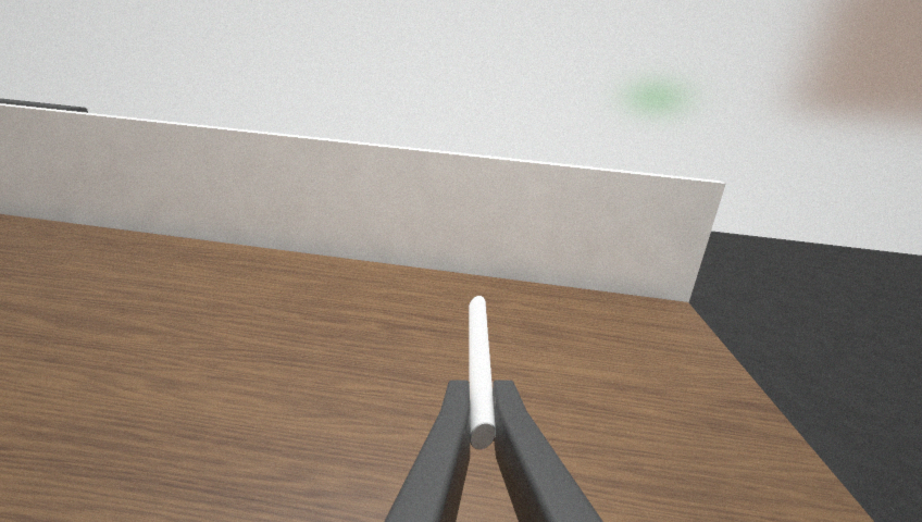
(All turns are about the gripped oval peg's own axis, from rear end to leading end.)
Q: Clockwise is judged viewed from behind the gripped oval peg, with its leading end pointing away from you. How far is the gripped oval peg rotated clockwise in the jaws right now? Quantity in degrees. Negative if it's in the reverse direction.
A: 16
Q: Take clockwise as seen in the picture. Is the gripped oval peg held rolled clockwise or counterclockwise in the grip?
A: clockwise
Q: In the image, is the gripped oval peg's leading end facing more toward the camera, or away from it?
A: away
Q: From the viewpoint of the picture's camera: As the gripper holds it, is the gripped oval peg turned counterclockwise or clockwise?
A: clockwise
